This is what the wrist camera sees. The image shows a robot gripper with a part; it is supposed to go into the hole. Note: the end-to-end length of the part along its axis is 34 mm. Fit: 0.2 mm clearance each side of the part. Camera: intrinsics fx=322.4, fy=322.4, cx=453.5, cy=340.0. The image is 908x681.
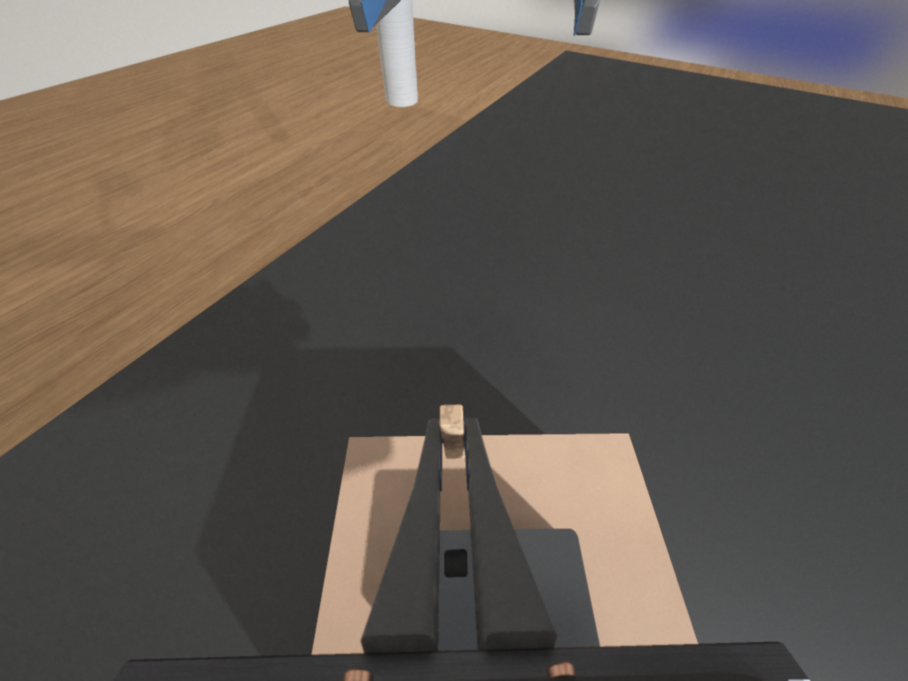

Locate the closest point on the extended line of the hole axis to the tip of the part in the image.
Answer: [455, 562]

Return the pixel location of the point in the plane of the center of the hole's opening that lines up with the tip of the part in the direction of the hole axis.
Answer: [454, 449]

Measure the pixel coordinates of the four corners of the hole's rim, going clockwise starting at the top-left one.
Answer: [444, 549], [467, 548], [467, 577], [444, 577]

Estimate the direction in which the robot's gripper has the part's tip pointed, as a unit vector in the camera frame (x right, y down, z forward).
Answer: [0.04, 0.62, 0.78]

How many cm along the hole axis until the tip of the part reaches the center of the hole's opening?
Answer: Can't tell exactly from nearly end-on: probably 0.00 to 0.40 cm. A look from the side would settle it.

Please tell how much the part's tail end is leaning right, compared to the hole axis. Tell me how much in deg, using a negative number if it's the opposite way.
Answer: -3

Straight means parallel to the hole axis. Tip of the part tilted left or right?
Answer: Right

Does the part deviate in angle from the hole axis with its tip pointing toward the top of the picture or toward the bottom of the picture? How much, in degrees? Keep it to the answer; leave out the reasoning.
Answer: 3° down

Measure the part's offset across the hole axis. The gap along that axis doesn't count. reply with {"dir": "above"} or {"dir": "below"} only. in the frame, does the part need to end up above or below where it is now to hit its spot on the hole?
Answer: {"dir": "below"}

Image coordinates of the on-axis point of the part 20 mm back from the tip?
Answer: [452, 431]

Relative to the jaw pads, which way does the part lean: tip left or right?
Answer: right

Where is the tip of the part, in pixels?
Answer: [454, 449]

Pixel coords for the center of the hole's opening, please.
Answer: [455, 562]

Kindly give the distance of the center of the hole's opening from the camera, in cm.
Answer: 14.2 cm

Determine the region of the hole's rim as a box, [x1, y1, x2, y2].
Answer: [444, 548, 467, 577]
